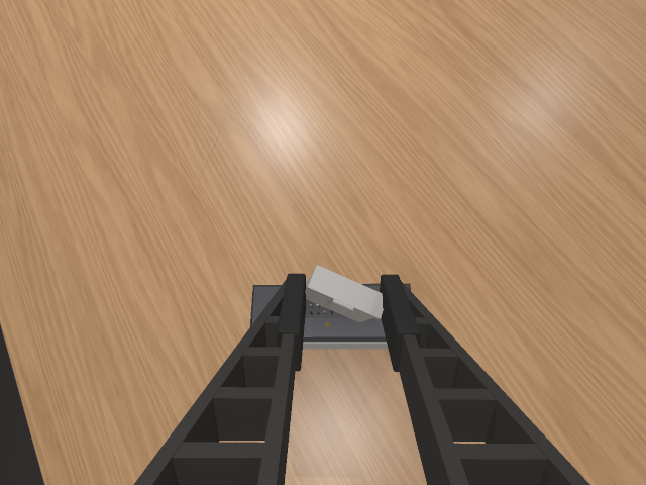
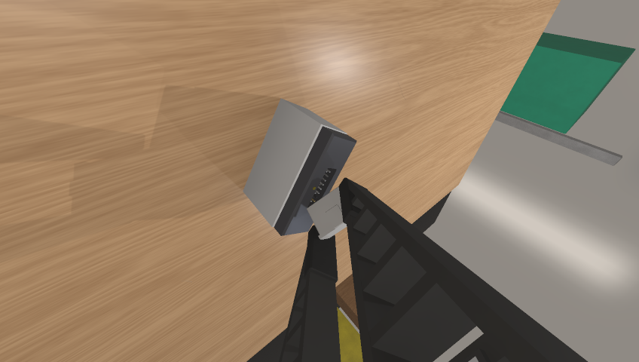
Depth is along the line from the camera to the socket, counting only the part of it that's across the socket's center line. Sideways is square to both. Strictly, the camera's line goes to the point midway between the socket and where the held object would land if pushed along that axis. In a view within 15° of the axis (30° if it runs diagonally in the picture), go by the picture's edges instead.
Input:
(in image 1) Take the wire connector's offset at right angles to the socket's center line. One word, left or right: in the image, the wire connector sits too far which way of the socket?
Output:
right
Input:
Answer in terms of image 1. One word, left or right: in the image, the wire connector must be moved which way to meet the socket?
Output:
left
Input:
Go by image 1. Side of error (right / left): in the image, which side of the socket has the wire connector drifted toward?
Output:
Right
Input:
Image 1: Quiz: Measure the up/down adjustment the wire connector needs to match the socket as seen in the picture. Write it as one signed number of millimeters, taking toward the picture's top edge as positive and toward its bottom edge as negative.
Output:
-2.0 mm
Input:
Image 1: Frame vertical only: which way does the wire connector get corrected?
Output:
Toward the bottom
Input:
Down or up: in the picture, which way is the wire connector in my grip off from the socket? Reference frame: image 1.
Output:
up
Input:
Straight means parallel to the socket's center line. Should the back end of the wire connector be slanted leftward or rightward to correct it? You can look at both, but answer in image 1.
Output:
It should be slanted leftward.
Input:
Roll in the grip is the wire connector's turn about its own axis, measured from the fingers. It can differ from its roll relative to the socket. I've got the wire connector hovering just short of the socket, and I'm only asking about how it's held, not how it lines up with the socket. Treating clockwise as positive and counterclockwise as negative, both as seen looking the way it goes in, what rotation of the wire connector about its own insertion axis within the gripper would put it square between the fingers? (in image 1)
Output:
-20.5°
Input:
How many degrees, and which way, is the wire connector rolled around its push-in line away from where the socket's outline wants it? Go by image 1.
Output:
20.4° clockwise.
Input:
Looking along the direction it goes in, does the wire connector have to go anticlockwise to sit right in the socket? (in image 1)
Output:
Yes
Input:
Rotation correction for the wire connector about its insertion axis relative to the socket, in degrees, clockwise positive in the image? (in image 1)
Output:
-20.4
